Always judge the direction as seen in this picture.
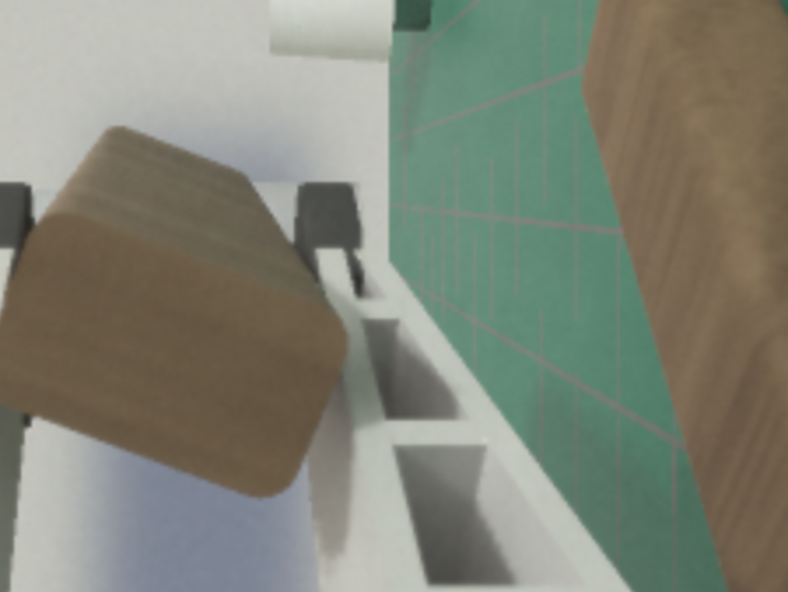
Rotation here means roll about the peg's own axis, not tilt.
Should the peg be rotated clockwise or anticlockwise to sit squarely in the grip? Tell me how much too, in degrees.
21° anticlockwise

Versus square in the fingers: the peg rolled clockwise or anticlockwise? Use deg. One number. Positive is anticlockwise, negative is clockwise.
-21
